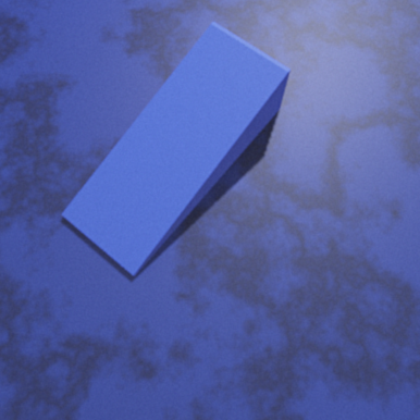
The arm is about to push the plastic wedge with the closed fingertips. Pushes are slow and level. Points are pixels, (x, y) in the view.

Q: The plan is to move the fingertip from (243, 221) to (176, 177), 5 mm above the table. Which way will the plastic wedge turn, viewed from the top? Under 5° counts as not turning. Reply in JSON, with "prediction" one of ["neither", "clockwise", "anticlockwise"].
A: {"prediction": "clockwise"}

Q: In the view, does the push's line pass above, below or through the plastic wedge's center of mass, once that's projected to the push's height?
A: Below it

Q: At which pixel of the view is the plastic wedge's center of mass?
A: (197, 126)
